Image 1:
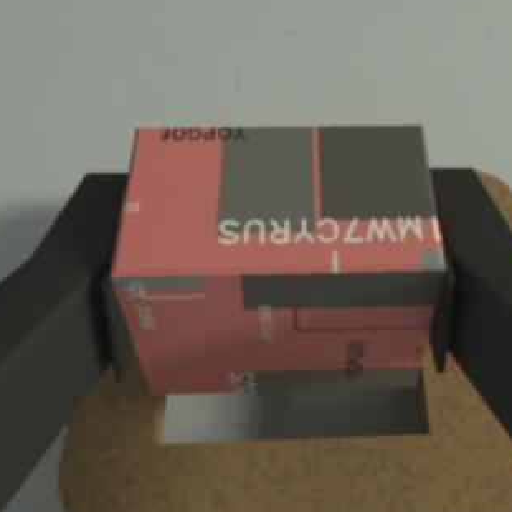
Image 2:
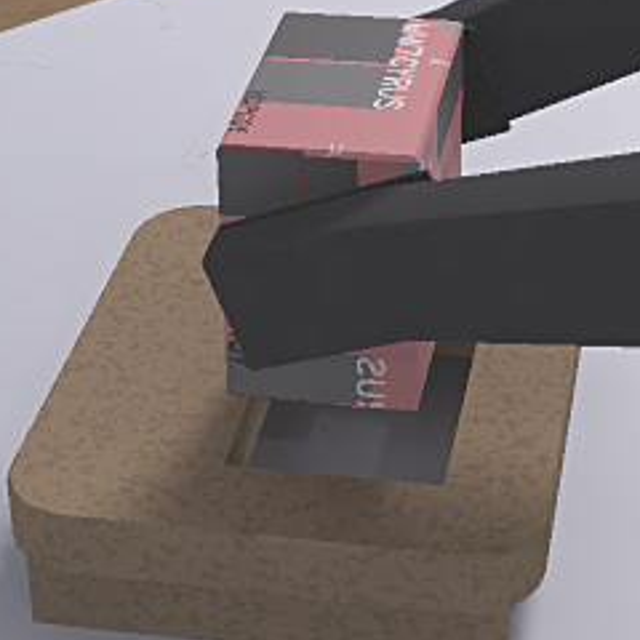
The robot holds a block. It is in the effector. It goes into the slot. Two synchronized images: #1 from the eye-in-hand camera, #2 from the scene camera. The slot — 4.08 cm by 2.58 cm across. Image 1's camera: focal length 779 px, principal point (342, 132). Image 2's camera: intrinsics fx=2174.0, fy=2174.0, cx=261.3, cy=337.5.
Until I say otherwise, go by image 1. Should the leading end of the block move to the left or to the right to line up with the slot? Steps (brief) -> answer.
Bottom at (285, 322), slot at (292, 357)
Gap along the axis ≈ 8.9 mm
Pushed straight in, it lands at (286, 349)
Its miss has a component of 6.1 px to the left
Scale that way ≈ 6.33 px/mm
Offset = 6.1 / 6.33 = 1.0 mm
Answer: Right

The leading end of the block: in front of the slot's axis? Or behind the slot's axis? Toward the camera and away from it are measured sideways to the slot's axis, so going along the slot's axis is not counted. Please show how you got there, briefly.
Image 1: bottom at (285, 322), slot at (292, 357)
Image 2: bottom at (349, 323), slot at (361, 381)
Let g be the gap along the axis, d the offset away from image 1's camera, and s the offset to the right in image 1
s ≈ -1.0 mm
In image 1 it looks 5.1 mm out along the axis: 0.43 g + 0.9 d + 0.01 s = 5.1
In image 2 it looks 7.1 mm out along the axis: 0.84 g + 0.08 d + 0.53 s = 7.1
Solving: g = 8.9 mm, d = 1.4 mm
Answer: Behind

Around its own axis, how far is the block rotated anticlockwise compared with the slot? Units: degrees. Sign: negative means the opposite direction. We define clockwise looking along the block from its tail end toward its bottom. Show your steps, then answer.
Across its bottom, its midline runs from (164, 325) to (403, 319)
Matched to the slot, that would run from (164, 325) to (403, 319)
So it's rolled about 0°
Answer: 0
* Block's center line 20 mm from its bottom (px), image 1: (282, 248)
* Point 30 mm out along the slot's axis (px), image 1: (290, 252)
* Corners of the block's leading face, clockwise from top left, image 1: (171, 265), (396, 260), (410, 385), (157, 393)
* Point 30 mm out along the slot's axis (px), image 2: (360, 164)
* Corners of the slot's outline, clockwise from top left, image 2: (291, 290), (485, 306), (443, 486), (223, 465)
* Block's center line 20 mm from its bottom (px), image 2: (347, 175)
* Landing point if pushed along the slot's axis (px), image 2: (349, 384)
